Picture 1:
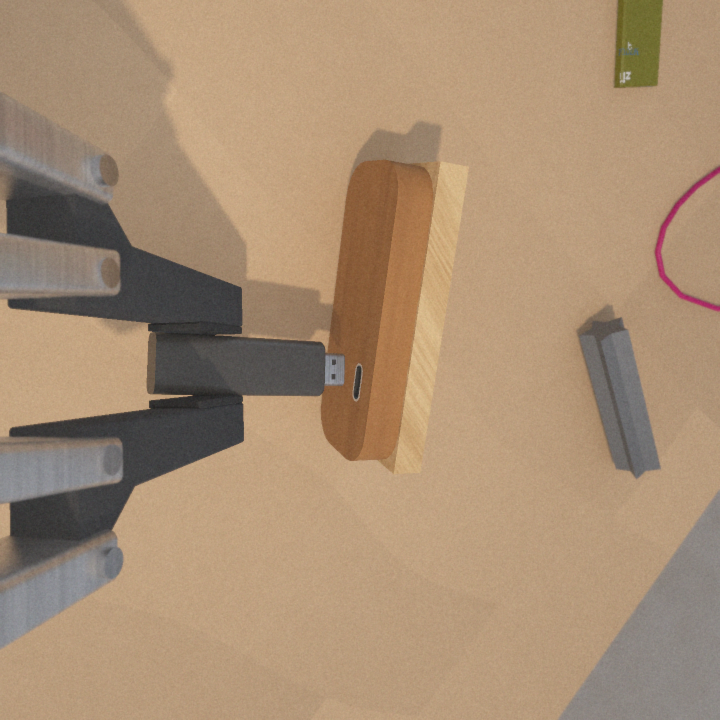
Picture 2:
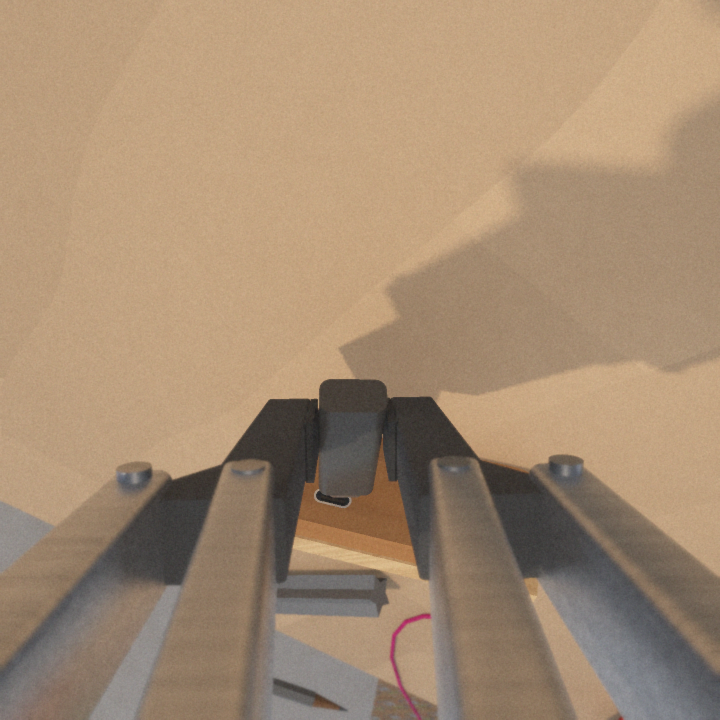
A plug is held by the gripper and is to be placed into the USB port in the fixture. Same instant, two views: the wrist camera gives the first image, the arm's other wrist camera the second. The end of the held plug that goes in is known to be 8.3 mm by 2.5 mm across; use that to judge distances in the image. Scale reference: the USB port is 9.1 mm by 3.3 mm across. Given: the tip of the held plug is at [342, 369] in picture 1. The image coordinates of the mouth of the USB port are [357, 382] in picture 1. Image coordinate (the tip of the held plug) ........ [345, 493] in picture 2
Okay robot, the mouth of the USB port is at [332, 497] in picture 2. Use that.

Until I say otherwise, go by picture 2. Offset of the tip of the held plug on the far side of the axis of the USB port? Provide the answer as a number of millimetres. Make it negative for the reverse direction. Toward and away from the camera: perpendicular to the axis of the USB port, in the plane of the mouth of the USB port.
-1.2

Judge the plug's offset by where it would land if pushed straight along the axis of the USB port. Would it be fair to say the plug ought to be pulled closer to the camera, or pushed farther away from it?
pushed

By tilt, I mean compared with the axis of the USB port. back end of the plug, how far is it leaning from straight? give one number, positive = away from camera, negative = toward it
-5.2°

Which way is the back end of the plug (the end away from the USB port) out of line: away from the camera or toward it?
Toward it

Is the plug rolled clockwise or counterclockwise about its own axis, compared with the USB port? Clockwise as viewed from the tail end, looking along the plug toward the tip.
counterclockwise

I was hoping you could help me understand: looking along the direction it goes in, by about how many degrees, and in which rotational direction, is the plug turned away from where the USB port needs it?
14.7° counterclockwise
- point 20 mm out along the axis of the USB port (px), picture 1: [284, 381]
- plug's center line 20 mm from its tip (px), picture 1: [269, 367]
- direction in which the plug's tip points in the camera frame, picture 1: [0.86, 0.04, 0.52]
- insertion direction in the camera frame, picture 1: [0.90, 0.03, 0.44]
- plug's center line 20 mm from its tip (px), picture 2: [348, 458]
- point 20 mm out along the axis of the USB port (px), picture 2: [333, 457]
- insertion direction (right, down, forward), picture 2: [-0.04, 0.65, 0.76]
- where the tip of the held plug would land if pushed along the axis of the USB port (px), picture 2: [344, 502]
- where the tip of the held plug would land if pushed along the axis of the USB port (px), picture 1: [360, 370]
